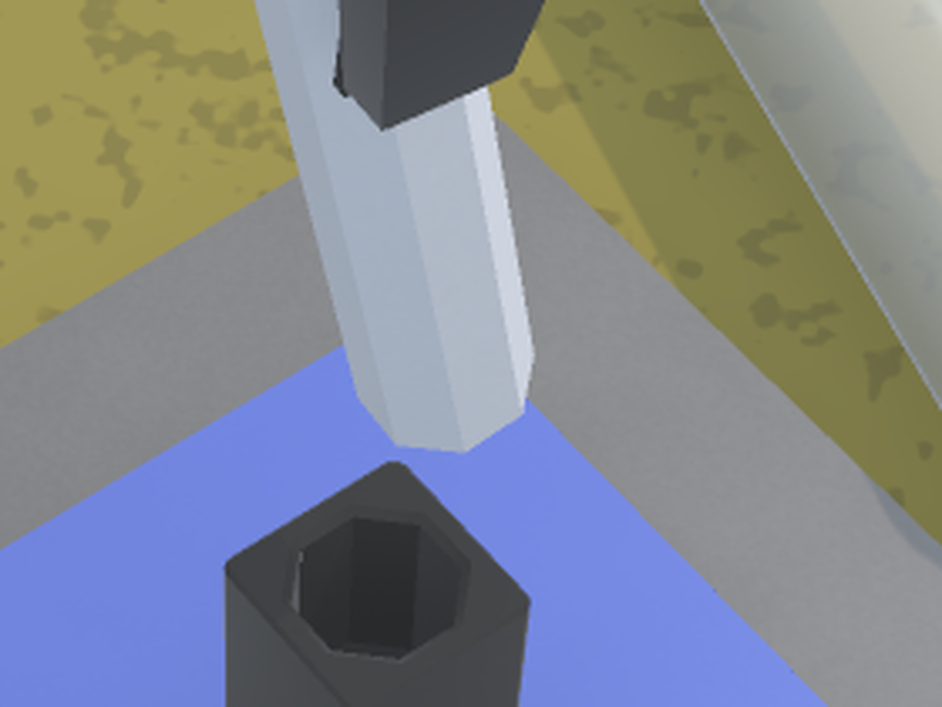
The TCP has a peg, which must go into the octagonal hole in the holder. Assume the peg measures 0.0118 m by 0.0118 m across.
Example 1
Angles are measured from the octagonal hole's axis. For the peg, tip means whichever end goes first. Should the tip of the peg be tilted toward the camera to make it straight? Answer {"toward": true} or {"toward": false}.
{"toward": true}
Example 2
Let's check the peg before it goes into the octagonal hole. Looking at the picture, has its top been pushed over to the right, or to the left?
Left
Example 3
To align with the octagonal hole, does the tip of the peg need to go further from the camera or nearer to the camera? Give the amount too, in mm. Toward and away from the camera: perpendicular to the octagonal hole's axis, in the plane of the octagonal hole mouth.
nearer, 4.0 mm
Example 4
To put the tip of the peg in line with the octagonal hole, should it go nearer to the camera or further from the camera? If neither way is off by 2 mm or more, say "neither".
nearer
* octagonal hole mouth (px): (376, 582)
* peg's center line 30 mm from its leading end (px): (395, 146)
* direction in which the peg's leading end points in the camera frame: [0.23, 0.45, 0.86]
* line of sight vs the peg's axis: 30.4°
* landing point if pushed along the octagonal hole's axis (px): (433, 541)
